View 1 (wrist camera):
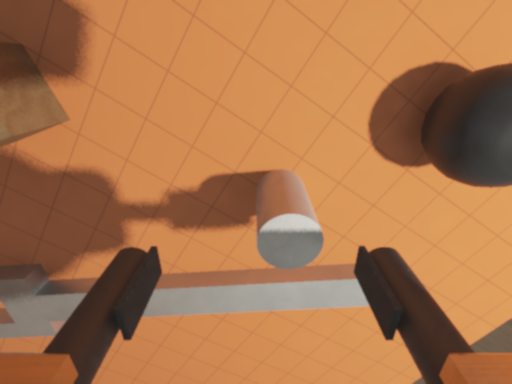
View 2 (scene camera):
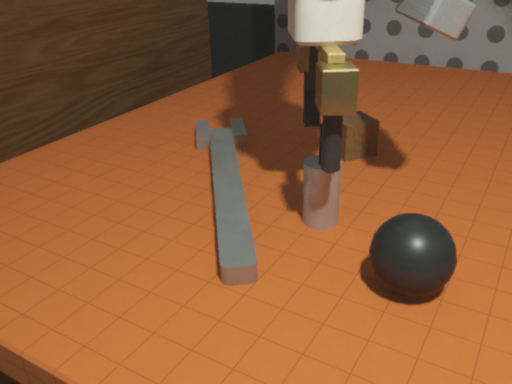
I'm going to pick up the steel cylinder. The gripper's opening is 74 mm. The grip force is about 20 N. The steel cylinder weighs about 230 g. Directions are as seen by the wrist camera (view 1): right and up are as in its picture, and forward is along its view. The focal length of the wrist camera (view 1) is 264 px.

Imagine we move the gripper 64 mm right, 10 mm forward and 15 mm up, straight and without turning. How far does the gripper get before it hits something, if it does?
About 40 mm

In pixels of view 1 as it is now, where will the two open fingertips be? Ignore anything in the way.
(323, 218) and (501, 217)

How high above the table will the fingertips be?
44 mm
